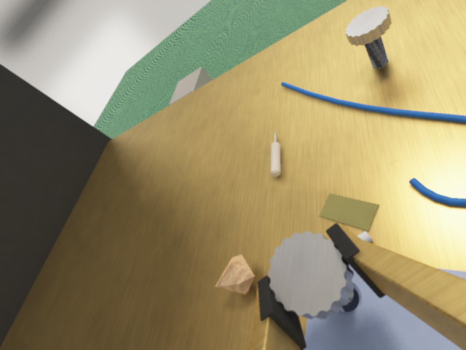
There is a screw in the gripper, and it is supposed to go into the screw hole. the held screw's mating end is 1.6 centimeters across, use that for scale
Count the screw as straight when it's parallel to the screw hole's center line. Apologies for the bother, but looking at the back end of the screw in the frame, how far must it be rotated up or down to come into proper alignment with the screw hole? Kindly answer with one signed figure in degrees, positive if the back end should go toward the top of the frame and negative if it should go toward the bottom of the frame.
+2.8°
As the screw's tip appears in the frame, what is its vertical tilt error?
Tip tilted up
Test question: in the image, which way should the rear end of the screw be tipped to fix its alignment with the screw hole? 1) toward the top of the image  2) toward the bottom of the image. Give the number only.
1
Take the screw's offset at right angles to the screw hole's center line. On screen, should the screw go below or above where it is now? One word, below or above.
below
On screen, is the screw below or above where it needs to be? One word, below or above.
above
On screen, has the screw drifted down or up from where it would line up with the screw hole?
Up
